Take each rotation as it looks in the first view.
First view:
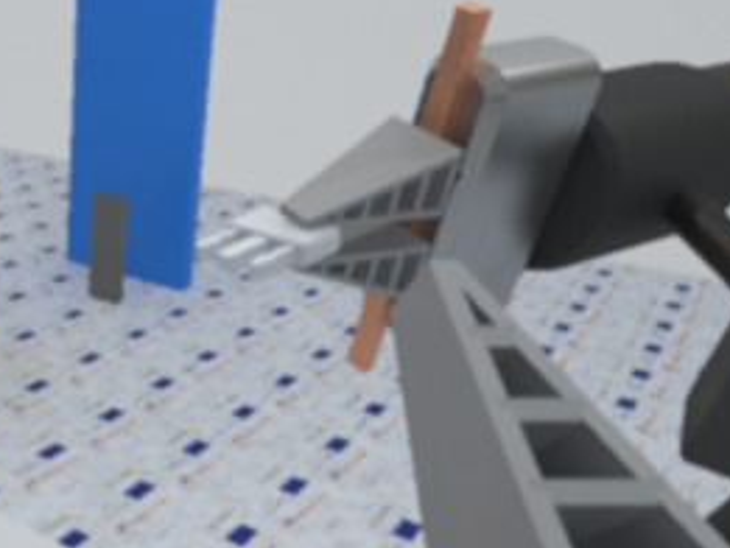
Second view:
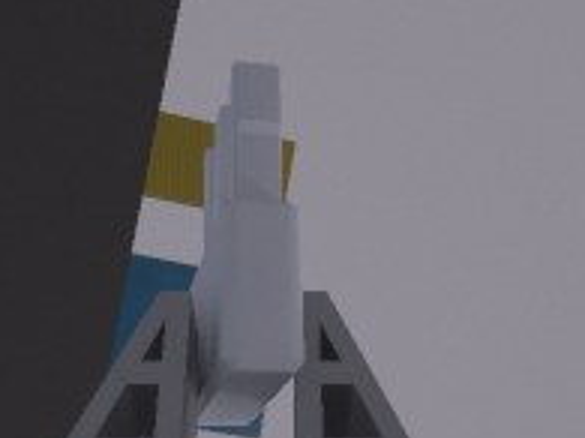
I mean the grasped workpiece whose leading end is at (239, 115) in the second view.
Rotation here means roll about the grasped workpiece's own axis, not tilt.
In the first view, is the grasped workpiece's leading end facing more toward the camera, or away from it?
Toward

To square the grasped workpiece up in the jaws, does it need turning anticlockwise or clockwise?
Clockwise

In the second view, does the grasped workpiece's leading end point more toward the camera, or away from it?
Away
